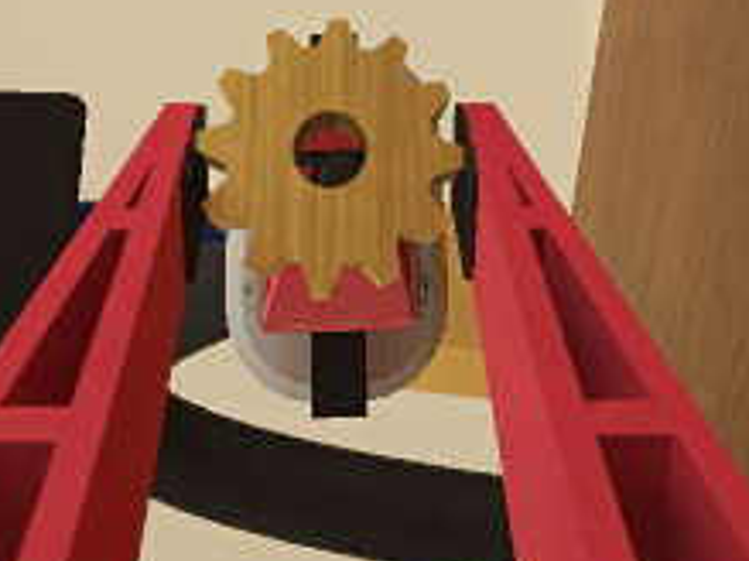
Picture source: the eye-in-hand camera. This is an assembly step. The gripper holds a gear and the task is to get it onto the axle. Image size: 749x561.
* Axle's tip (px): [343, 181]
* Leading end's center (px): [331, 165]
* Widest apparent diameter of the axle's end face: 45 px
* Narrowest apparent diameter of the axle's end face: 42 px
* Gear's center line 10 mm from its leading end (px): [330, 153]
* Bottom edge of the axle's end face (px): [343, 204]

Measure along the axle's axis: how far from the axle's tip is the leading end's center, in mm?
Unclear from nearly end-on: about 0 to 13 mm. A side view would help.
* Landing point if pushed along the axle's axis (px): [331, 166]
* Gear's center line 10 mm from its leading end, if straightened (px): [331, 159]

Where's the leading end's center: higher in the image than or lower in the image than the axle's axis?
Higher

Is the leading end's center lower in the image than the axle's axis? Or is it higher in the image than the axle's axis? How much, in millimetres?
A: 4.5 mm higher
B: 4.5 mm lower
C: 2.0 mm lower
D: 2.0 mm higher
D

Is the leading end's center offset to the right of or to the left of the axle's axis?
Left

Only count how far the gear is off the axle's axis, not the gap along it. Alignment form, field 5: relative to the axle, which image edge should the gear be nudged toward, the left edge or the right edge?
Right edge

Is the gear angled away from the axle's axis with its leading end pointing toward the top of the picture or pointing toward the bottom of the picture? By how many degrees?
4° down

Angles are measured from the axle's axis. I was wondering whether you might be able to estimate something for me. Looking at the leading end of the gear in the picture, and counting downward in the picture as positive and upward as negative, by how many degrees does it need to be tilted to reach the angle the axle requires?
-4°
